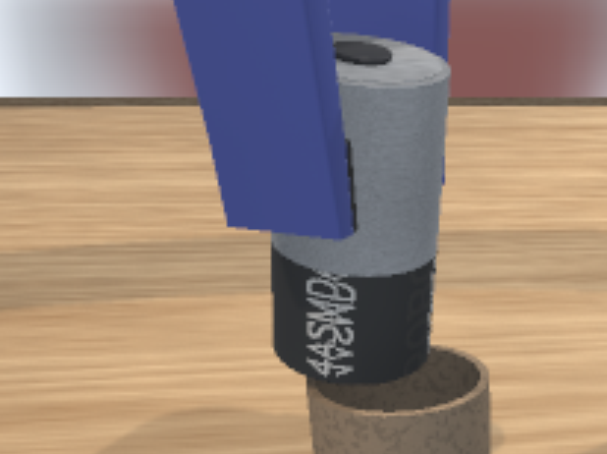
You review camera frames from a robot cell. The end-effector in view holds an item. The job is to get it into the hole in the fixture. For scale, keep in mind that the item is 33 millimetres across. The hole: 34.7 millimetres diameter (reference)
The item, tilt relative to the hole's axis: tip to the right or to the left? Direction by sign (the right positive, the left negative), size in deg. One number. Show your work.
Tip at [352, 346]
50 mm back along its center line: [358, 116]
If it were straight, that would be at [331, 106]
The difference has a component of 26.5 px to the right
At about 5.35 px/mm, that's 26.5 / 5.35 = 5.0 mm
Its rear end leans asin(5.0 / 50) = 6° that way, so its tip points to the left
Final answer: -6
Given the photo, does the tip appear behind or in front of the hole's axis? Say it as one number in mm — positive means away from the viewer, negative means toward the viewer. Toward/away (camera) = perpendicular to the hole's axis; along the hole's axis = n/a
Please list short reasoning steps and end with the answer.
Tip at [352, 346], hole at [399, 376]
Gap along the axis ≈ 4.4 mm
Pushed straight in, it lands at [354, 365]
Its miss has a component of 14.3 px away from the viewer
Scale that way ≈ 1.83 px/mm
Offset = 14.3 / 1.83 = 7.8 mm
Final answer: 7.8
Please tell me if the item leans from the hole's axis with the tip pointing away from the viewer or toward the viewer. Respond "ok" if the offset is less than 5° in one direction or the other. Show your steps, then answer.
If it were straight, the item would be seen about 68° from end-on
It's seen about 60° from end-on
Its rear end leans 68 - 60 = 8° toward the viewer, so its tip points away from the viewer
Final answer: Away
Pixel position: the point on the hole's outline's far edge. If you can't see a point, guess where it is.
[395, 346]
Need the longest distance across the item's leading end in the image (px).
156
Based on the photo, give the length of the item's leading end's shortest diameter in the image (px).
76
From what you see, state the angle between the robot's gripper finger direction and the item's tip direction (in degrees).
10
